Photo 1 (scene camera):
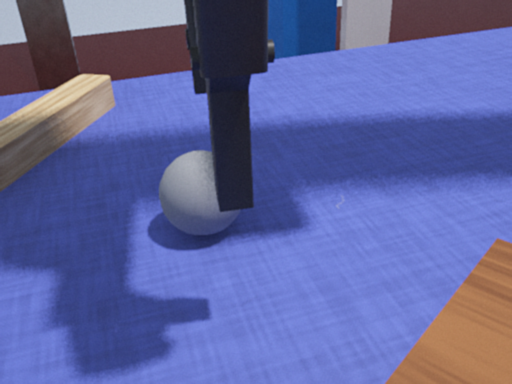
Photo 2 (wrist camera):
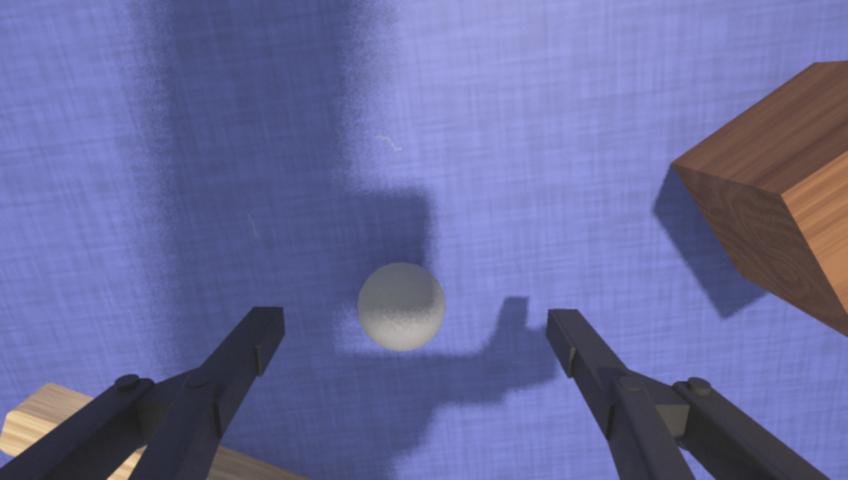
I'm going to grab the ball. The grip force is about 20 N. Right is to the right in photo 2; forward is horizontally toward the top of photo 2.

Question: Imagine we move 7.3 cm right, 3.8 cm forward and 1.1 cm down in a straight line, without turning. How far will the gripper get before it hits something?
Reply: About 5.9 cm
